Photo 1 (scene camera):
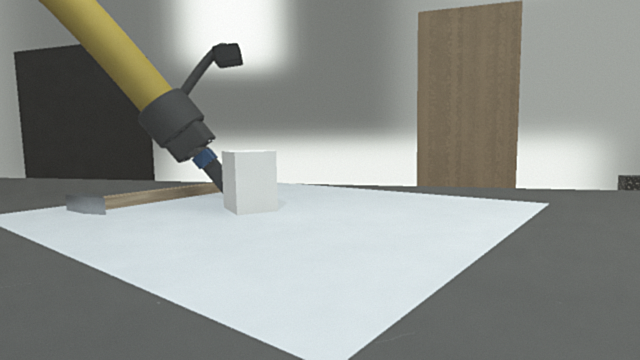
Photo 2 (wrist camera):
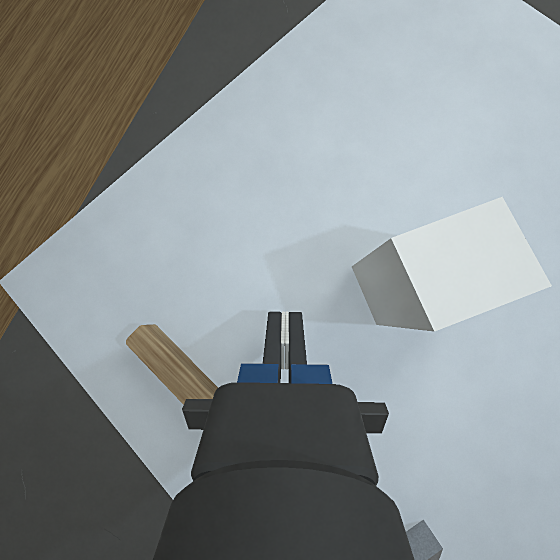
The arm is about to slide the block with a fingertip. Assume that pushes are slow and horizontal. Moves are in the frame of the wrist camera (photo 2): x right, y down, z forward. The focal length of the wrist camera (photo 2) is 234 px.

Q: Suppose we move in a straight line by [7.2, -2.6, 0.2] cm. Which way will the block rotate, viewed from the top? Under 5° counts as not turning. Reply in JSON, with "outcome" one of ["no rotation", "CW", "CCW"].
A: {"outcome": "no rotation"}

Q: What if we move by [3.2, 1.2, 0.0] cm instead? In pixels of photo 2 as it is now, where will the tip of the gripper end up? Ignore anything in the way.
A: [329, 340]
